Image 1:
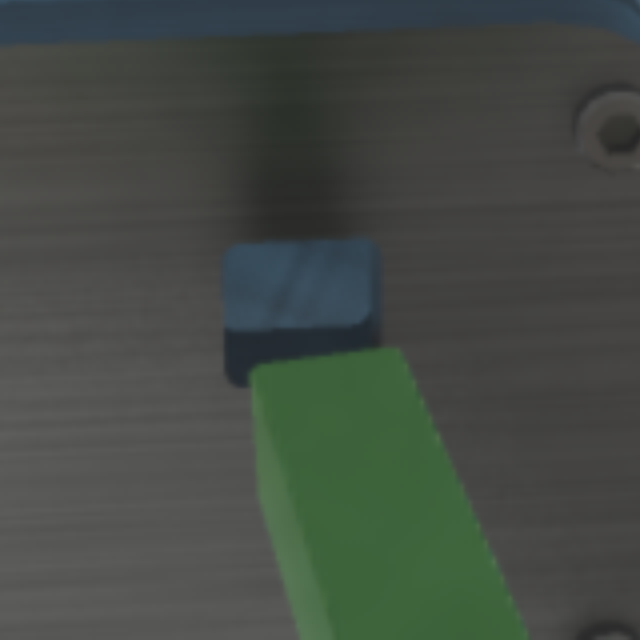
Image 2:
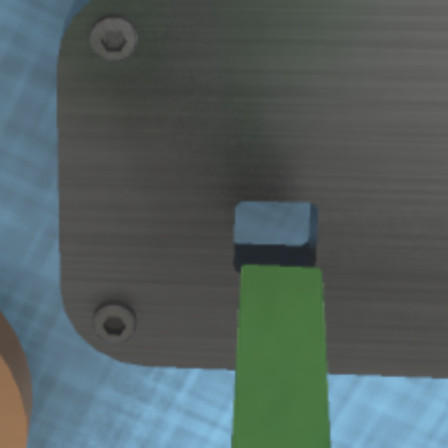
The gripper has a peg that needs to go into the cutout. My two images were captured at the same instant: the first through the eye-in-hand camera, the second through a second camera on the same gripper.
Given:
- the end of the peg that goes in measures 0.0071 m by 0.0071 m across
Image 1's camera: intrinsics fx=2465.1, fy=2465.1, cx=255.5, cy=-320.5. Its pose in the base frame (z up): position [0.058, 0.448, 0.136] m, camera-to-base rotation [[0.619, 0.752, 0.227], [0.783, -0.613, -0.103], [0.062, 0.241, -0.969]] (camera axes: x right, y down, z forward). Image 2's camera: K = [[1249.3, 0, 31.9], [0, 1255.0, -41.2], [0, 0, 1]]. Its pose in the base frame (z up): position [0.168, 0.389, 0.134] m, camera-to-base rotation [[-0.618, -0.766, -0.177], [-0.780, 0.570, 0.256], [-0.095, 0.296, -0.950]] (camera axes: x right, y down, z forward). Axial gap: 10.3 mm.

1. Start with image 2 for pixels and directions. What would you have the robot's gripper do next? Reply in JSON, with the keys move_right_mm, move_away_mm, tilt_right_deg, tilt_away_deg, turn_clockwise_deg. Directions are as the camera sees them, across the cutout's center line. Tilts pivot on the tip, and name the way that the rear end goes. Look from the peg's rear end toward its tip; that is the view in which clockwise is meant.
{"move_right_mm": 0.4, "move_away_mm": 0.0, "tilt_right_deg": 6, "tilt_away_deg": -1, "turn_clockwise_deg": 2}
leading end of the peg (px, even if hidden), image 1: (328, 420)
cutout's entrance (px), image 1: (302, 313)
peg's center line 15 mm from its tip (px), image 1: (396, 605)
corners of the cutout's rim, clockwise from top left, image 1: (221, 245), (380, 237), (382, 381), (225, 389)
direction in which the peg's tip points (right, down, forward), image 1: [-0.15, -0.21, 0.97]
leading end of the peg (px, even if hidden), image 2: (281, 297)
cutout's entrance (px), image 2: (275, 238)
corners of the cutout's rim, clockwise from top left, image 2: (235, 200), (318, 203), (315, 276), (233, 273)
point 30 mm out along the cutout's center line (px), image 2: (311, 443)
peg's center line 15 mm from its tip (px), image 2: (281, 407)
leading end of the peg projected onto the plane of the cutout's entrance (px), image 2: (271, 239)
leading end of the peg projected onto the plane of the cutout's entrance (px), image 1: (310, 312)

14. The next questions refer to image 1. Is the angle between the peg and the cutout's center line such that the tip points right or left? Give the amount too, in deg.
left, 5.5°

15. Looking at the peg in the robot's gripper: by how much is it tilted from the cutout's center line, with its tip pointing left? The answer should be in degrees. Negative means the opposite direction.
5.5
